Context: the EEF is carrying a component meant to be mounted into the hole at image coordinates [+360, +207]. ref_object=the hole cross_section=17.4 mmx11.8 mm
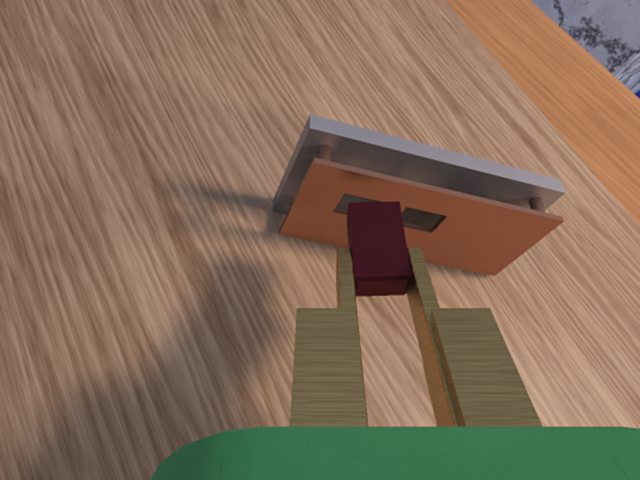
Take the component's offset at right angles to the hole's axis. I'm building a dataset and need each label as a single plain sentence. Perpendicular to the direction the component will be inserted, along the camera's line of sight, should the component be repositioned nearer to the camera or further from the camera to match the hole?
It should be repositioned further from the camera.

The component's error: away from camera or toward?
Toward the camera.

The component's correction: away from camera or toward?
Away from the camera.

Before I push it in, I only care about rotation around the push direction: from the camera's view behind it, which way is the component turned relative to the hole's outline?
Counterclockwise

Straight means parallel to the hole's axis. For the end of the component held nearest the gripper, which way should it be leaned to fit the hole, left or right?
left

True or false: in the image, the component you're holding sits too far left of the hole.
False

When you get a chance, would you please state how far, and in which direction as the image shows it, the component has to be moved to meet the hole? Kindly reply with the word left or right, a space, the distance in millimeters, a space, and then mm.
left 4 mm

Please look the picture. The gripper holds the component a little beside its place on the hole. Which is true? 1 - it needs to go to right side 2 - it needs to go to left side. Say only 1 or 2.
2
